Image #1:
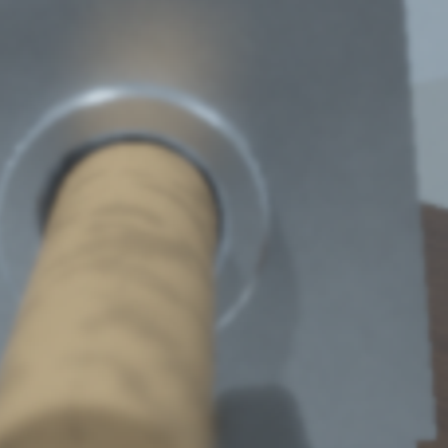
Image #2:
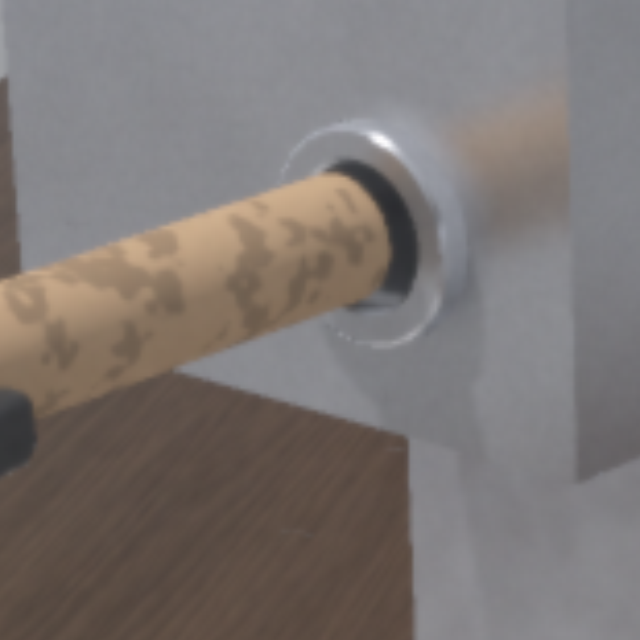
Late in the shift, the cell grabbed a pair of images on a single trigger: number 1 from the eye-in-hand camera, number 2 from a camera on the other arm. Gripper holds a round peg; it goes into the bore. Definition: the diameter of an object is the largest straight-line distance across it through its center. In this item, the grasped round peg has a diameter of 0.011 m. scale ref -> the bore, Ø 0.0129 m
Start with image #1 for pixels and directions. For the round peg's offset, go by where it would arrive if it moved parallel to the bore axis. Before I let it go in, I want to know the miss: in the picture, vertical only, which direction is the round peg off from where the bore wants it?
Up
